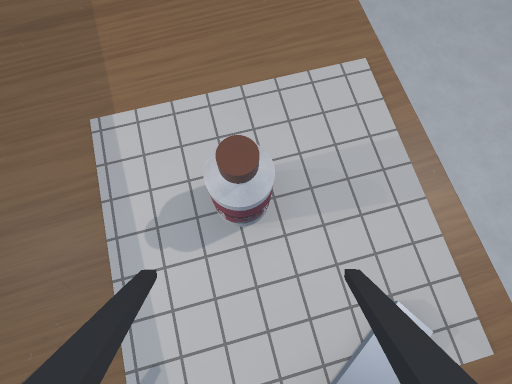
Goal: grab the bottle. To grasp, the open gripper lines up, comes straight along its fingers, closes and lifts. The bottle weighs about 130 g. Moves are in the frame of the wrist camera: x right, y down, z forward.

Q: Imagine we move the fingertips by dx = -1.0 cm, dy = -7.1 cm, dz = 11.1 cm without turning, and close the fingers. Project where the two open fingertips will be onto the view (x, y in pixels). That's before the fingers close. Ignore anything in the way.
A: (190, 136) and (289, 137)

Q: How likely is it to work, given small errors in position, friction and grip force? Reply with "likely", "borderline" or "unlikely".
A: borderline

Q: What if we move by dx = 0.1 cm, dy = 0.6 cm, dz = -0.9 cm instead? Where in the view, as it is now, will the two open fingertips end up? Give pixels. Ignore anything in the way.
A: (152, 296) and (354, 295)

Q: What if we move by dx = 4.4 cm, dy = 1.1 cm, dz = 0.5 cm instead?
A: (271, 296) and (450, 296)
